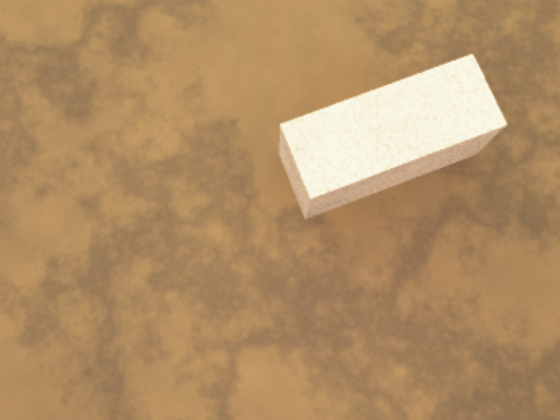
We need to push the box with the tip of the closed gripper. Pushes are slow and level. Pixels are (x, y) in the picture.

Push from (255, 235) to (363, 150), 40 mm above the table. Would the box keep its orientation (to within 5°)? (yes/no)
yes
